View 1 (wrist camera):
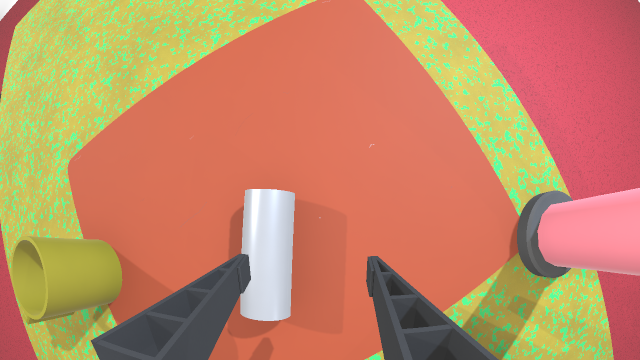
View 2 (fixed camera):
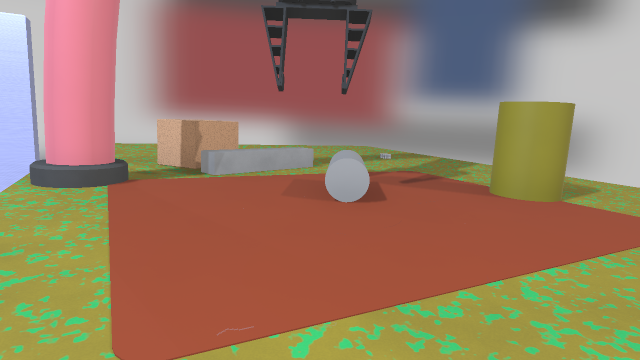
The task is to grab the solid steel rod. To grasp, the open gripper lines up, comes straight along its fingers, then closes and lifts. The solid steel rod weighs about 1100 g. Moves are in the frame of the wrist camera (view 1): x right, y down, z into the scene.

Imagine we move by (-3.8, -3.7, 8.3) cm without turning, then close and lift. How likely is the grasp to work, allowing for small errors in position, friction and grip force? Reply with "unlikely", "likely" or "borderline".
unlikely
